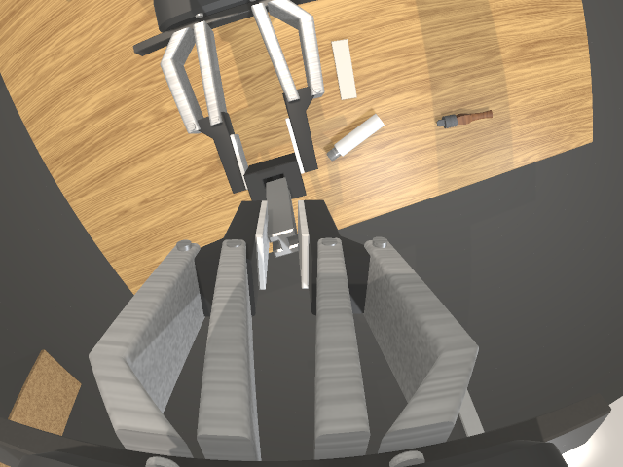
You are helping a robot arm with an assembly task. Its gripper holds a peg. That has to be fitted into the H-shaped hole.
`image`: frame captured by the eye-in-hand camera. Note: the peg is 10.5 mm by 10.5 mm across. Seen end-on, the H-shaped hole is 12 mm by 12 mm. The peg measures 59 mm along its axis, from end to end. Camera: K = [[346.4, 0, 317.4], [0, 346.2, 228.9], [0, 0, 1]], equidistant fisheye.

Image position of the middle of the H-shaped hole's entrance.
(275, 186)

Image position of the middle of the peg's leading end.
(278, 188)

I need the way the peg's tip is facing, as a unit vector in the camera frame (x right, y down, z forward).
[-0.14, -0.47, 0.87]

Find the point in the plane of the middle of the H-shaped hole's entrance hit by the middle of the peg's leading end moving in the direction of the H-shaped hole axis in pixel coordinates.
(278, 183)

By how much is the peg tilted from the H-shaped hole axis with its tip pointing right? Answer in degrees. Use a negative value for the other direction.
-3

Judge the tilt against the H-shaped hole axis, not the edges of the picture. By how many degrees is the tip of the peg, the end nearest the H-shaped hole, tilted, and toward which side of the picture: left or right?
3° to the left

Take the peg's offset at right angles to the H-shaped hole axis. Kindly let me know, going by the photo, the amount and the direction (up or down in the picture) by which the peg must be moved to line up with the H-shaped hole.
Down, 1.7 mm

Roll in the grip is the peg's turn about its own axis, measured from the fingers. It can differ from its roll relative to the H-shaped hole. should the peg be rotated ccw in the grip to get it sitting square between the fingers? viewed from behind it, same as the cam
no

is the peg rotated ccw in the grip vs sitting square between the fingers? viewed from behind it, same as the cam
yes

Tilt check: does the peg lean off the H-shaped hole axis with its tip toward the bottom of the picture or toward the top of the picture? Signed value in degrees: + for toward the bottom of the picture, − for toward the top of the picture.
-8

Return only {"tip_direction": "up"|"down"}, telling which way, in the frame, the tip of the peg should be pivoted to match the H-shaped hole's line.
{"tip_direction": "down"}

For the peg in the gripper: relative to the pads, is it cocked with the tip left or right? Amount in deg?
3° left

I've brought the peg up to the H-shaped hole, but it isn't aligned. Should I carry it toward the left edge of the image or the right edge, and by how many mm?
The left edge, 1.9 mm

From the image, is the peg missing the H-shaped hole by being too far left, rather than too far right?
No
